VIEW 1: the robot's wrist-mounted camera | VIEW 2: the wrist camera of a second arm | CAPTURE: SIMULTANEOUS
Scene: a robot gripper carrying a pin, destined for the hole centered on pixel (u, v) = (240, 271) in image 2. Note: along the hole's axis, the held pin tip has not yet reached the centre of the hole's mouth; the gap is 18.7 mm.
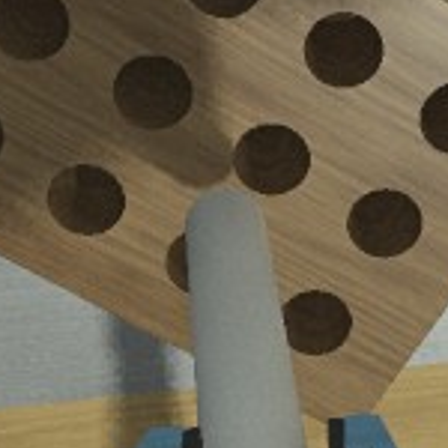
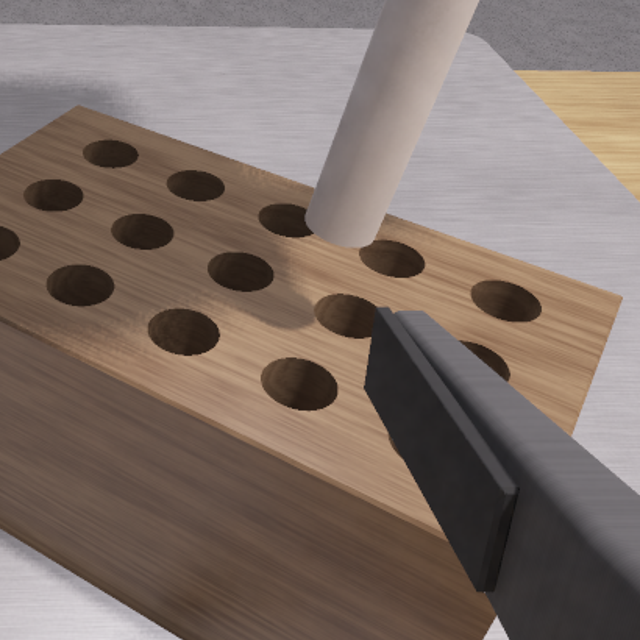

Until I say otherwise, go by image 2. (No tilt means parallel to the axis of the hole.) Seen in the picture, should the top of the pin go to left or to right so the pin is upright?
left
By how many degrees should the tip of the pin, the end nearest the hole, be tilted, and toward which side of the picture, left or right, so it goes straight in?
6° to the right
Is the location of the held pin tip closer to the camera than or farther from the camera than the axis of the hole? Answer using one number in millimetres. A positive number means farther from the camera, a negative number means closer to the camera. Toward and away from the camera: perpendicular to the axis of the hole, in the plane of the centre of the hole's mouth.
-9
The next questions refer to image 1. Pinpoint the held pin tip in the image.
(224, 224)
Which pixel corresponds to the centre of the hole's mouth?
(153, 92)
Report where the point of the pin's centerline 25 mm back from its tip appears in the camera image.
(236, 316)
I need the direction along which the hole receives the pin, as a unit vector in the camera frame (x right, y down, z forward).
[-0.06, -0.35, 0.93]
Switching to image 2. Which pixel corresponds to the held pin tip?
(339, 226)
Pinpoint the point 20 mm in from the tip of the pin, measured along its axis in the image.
(387, 108)
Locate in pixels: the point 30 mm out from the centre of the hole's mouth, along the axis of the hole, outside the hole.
(268, 115)
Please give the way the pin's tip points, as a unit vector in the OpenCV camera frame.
[-0.15, 0.75, 0.65]
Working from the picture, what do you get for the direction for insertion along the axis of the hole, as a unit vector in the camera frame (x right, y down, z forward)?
[-0.04, 0.77, 0.64]
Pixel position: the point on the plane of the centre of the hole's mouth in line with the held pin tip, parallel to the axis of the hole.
(315, 320)
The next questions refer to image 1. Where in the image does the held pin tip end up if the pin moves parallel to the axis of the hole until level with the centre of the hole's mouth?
(232, 171)
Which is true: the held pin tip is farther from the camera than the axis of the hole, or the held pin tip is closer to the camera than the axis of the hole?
Farther
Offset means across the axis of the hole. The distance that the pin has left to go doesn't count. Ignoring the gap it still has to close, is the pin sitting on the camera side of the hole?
No
